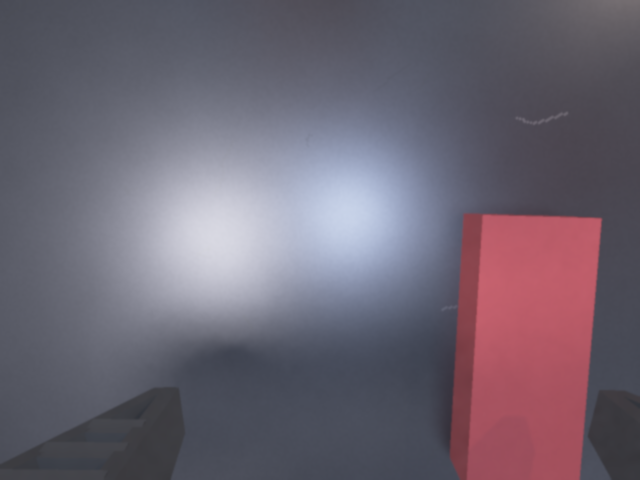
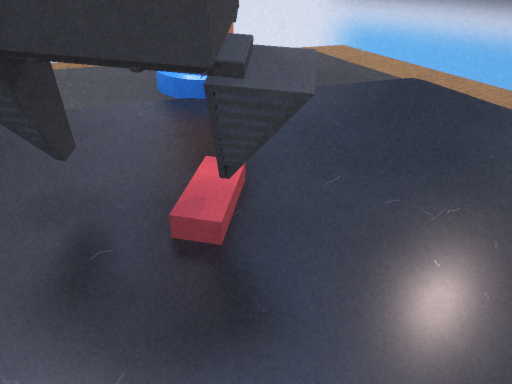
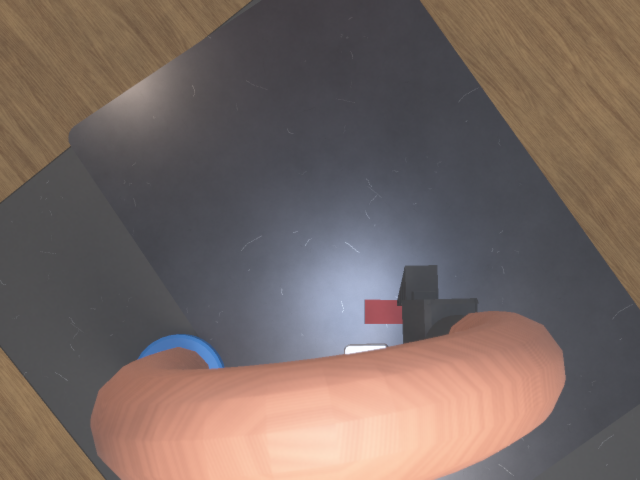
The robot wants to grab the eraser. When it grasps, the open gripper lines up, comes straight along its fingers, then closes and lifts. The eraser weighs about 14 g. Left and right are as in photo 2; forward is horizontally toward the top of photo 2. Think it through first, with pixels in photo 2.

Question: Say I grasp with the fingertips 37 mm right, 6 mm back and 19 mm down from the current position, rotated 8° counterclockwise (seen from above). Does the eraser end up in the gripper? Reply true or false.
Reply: Open fingertips: (145, 202) and (295, 207)
Their height above the table: 6 mm
Way in: clear.
The fingers overlap it by 9 mm from their tips.
Width at the pads: 23 mm
Once gripped, the pads press on it head-on.
Weight: about 14 g
Center of mass: (212, 194)
The pads can hold that.
Answer: true
